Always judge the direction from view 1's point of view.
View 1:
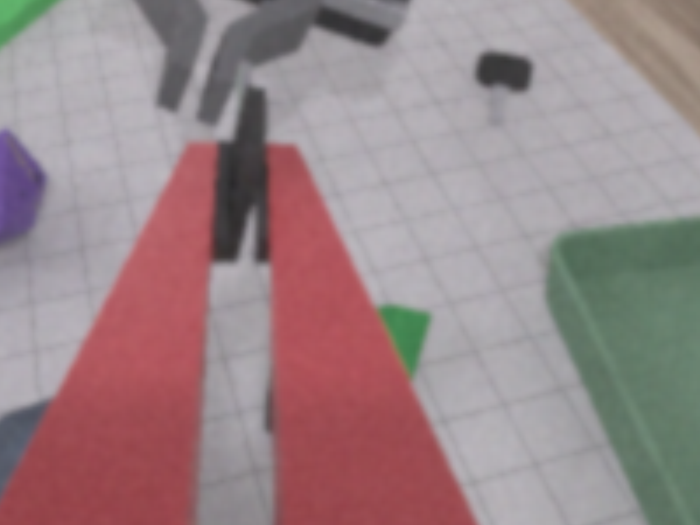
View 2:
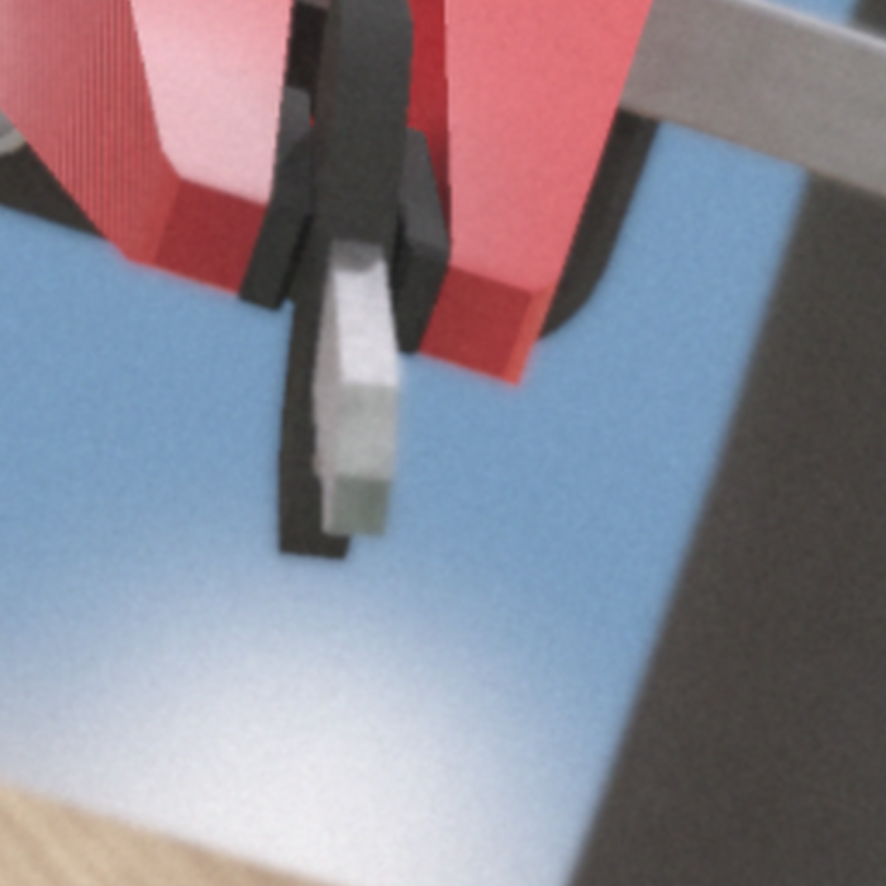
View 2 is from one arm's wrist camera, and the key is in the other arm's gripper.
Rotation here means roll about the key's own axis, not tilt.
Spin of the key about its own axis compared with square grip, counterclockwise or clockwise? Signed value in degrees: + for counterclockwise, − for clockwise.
-12
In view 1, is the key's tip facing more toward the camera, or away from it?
Away
